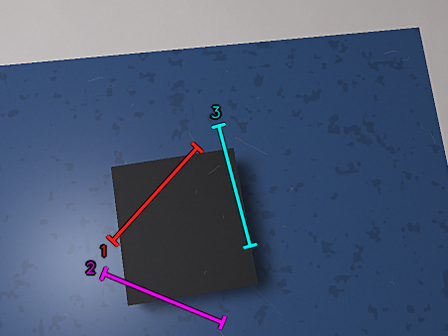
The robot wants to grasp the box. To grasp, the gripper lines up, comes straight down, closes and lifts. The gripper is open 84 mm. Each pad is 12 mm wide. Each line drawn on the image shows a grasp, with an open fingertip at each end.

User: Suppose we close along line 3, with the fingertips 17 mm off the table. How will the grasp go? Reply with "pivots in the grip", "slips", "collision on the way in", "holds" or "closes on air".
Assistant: collision on the way in
